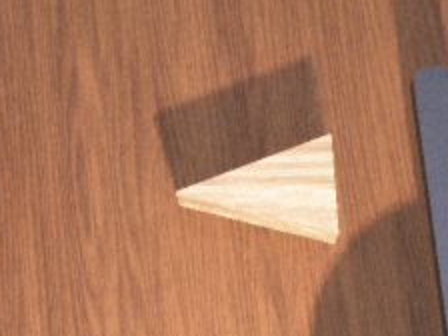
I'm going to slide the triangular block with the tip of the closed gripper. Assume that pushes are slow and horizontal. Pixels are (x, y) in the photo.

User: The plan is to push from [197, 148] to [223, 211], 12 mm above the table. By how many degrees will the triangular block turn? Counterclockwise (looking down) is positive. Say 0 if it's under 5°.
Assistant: 23
